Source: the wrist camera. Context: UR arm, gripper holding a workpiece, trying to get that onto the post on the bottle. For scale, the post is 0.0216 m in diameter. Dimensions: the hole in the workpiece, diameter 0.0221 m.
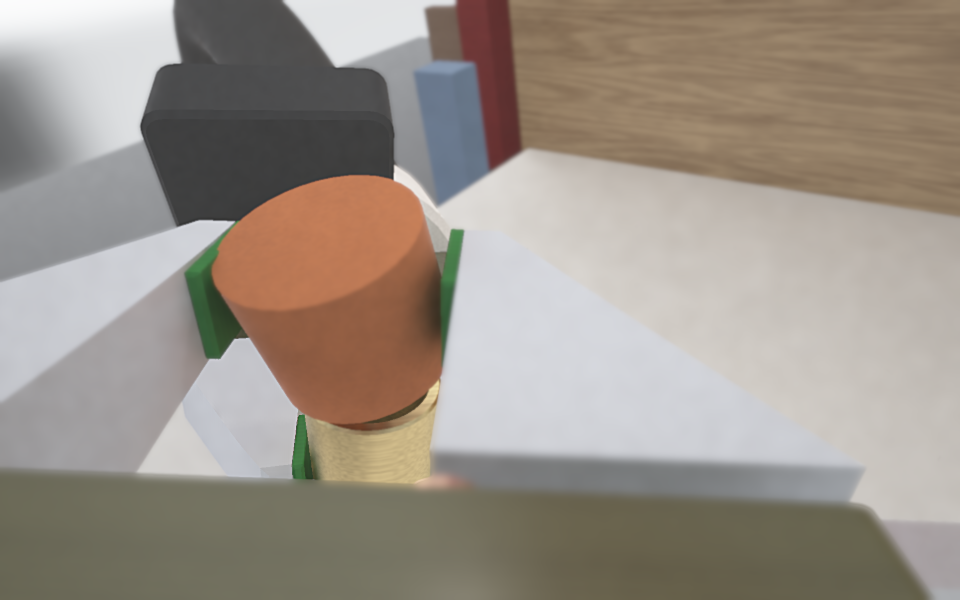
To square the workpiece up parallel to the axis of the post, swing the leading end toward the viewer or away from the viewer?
toward
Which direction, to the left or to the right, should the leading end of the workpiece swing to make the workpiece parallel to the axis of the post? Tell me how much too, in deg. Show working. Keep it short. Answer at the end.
Leading end at (369, 349)
20 mm back along its center line: (321, 242)
If it were straight, that would be at (363, 223)
The difference has a component of 41.4 px to the left
At about 8.21 px/mm, that's 41.4 / 8.21 = 5.0 mm
Its back end leans asin(5.0 / 20) = 14° that way, so its leading end points to the right
Final answer: left, 14°
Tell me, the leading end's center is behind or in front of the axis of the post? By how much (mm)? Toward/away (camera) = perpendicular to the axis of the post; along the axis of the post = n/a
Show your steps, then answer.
Leading end at (369, 349), post at (373, 383)
Gap along the axis ≈ 8.6 mm
Pushed straight on, it lands at (371, 394)
Its miss has a component of 10.7 px toward the viewer
Scale that way ≈ 4.19 px/mm
Offset = 10.7 / 4.19 = 2.6 mm
Final answer: in front, 2.6 mm
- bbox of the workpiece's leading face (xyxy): [283, 289, 456, 425]
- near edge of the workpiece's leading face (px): (376, 420)
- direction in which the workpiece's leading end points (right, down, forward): [0.16, 0.72, 0.68]
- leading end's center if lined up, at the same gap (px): (371, 339)
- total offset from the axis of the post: 2.6 mm
